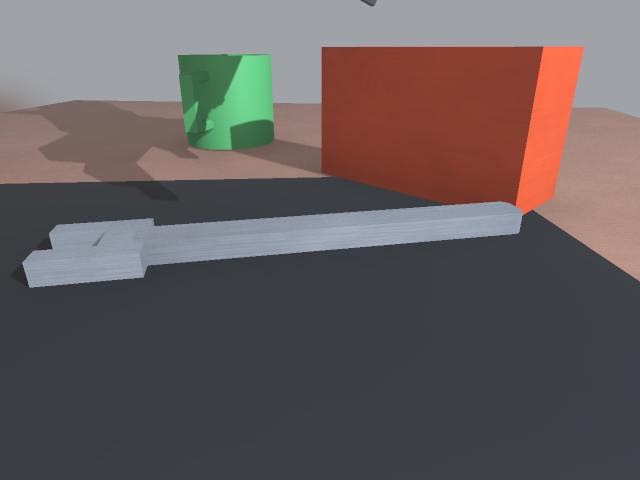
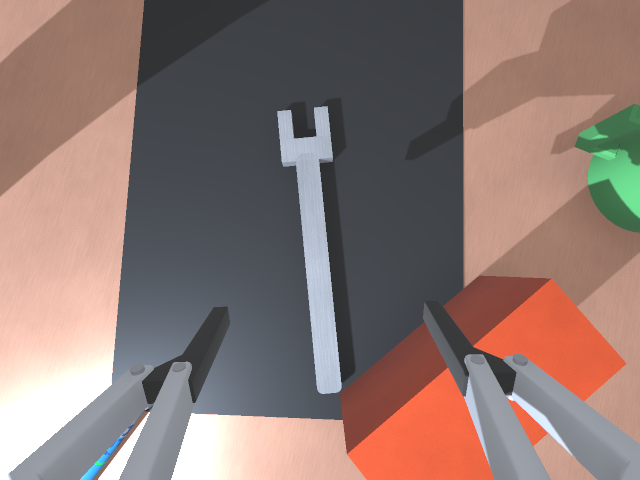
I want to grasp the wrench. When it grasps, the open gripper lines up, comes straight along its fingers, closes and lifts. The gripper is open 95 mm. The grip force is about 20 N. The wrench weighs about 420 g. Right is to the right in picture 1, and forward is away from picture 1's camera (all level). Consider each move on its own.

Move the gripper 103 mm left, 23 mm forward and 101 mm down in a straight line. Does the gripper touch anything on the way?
Yes.

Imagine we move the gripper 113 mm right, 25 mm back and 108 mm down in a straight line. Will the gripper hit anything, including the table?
Yes

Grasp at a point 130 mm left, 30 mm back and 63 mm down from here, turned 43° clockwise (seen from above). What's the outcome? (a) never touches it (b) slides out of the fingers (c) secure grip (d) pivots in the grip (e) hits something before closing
a

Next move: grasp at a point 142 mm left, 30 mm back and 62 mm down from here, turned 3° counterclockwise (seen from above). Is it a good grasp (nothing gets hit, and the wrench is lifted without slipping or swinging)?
No

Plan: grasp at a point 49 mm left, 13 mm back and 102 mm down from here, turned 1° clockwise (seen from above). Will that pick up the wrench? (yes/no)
yes

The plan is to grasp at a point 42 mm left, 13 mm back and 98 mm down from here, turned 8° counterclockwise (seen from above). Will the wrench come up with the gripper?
Yes.

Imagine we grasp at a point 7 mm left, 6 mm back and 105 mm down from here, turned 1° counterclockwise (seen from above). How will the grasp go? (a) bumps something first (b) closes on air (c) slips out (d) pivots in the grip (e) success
a

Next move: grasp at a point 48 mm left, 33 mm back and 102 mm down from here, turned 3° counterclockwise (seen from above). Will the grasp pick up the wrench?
Yes.

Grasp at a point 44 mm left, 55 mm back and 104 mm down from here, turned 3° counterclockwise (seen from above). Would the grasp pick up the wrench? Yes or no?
No

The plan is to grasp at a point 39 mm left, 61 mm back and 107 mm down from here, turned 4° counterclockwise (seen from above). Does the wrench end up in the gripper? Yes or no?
No
